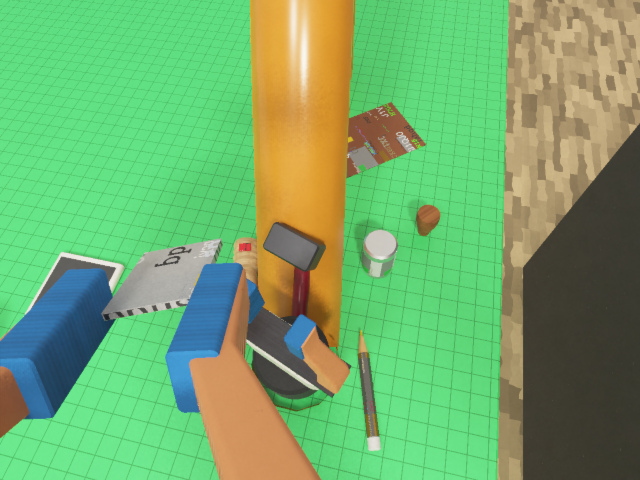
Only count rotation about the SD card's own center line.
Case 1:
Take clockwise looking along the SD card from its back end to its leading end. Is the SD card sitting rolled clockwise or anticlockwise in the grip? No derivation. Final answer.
anticlockwise
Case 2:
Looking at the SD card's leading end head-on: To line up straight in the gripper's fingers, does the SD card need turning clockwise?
no
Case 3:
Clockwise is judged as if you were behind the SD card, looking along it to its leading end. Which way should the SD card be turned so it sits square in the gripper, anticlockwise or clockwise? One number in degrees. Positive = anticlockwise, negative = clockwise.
-9
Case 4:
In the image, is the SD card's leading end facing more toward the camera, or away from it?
away
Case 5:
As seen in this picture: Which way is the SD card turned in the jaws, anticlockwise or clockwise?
anticlockwise
